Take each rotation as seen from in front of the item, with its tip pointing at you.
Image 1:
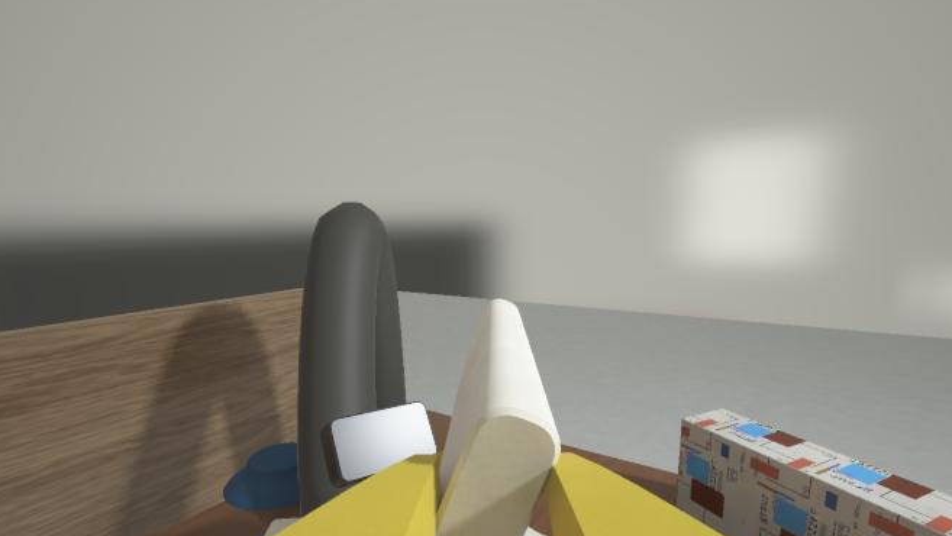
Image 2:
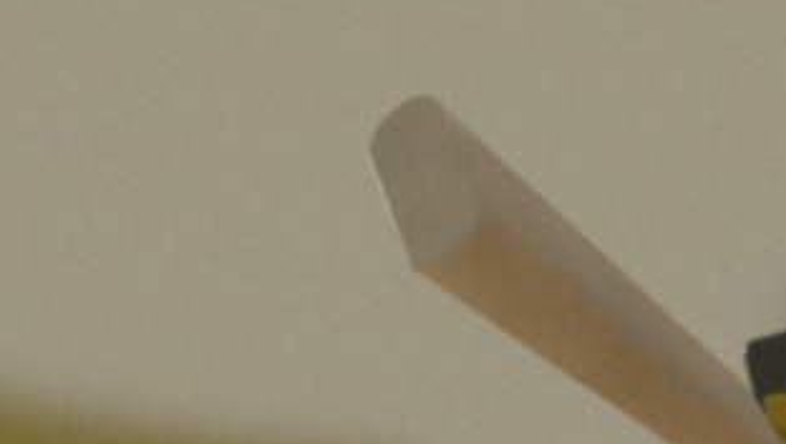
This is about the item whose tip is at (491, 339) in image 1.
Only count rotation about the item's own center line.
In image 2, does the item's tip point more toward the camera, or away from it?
Toward
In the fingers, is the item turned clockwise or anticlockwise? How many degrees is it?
23 degrees anticlockwise
